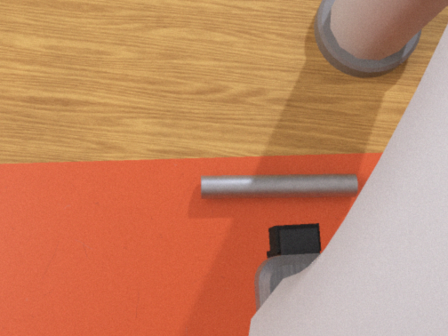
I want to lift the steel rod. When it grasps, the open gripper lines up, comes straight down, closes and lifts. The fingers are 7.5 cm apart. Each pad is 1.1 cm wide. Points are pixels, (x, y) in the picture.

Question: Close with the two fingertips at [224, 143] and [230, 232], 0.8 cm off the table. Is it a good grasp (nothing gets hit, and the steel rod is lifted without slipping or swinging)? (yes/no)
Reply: yes
